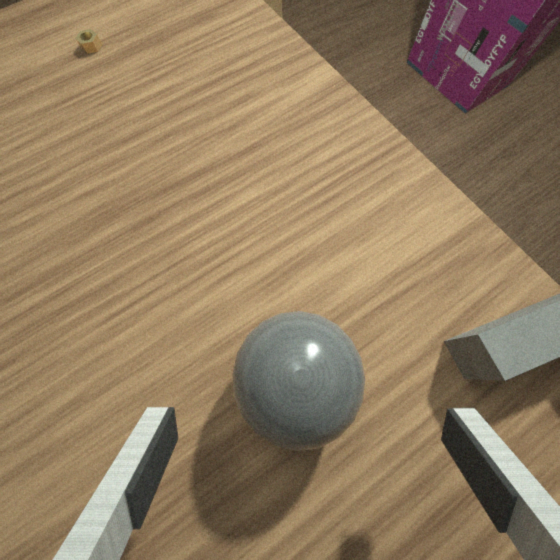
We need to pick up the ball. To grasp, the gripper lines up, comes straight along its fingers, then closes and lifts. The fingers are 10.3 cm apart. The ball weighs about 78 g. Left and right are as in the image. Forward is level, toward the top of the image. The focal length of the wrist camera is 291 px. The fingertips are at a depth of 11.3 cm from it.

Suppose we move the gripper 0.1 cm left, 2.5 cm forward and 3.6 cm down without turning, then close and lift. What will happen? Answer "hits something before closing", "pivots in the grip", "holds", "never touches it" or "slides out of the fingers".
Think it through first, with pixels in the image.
Open fingertips: [204, 360] and [398, 360]
Their height above the table: 2.0 cm
Way in: clear.
The fingers overlap it by 4.5 cm from their tips.
Width at the pads: 6.3 cm
Once gripped, the pads press on it head-on.
Weight: about 78 g
Center of mass: [297, 376]
The pads can hold that.
Answer: holds
